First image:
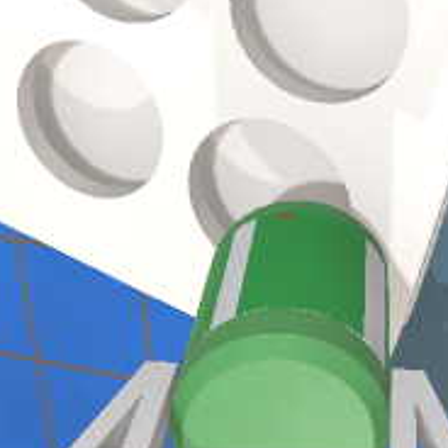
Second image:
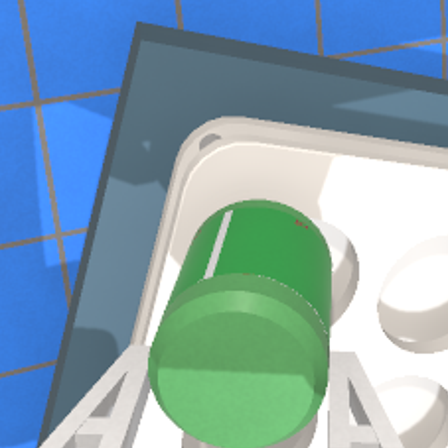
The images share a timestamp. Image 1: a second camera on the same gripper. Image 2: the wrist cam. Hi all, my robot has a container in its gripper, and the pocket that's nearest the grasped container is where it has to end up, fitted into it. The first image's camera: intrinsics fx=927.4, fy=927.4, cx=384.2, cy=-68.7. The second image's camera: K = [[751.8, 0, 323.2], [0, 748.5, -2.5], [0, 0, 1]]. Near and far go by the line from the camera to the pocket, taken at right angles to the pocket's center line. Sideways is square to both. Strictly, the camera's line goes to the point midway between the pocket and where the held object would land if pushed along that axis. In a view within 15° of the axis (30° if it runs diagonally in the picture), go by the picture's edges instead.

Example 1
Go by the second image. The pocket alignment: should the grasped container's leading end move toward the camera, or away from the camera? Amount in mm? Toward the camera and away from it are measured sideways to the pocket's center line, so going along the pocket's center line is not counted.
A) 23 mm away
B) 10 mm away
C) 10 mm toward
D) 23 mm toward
B

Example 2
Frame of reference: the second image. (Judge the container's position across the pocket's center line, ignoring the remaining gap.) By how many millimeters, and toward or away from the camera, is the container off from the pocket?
10 mm toward the camera.

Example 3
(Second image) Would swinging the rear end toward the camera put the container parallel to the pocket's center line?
no

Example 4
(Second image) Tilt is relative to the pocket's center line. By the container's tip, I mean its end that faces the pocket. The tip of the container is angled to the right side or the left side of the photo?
It is angled to the right side.
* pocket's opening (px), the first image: (267,201)
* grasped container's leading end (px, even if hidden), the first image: (300,271)
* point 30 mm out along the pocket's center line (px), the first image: (167,319)
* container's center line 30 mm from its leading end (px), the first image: (280,421)
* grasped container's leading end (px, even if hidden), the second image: (261,260)
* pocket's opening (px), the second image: (292,283)
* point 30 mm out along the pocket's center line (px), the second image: (338,386)
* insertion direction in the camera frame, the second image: [-0.29, -0.21, 0.93]
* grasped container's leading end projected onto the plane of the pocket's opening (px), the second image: (256,250)
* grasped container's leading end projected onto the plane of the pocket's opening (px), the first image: (310,257)
